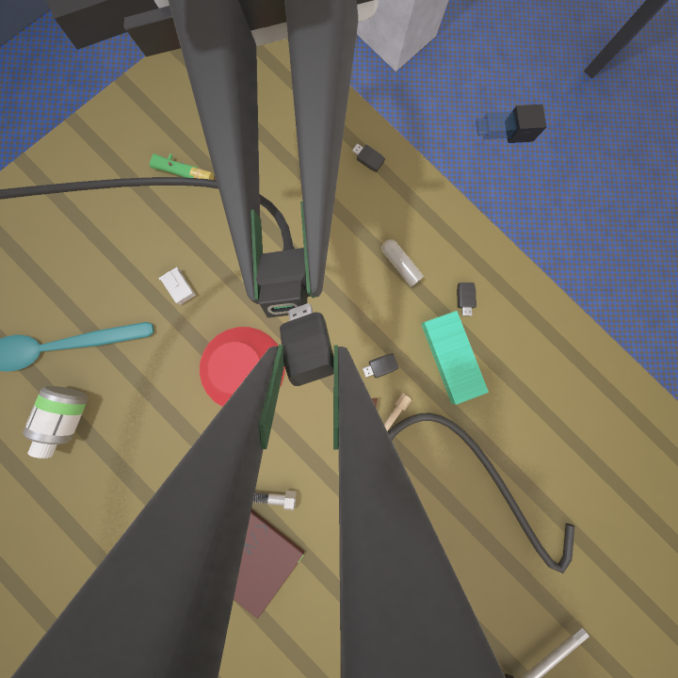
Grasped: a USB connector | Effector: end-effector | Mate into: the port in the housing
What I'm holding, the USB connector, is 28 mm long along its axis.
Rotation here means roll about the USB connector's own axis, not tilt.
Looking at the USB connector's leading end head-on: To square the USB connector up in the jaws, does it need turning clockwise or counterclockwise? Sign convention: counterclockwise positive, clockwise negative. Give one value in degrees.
17
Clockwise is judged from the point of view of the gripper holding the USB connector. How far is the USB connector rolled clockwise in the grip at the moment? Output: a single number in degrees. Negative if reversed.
-17
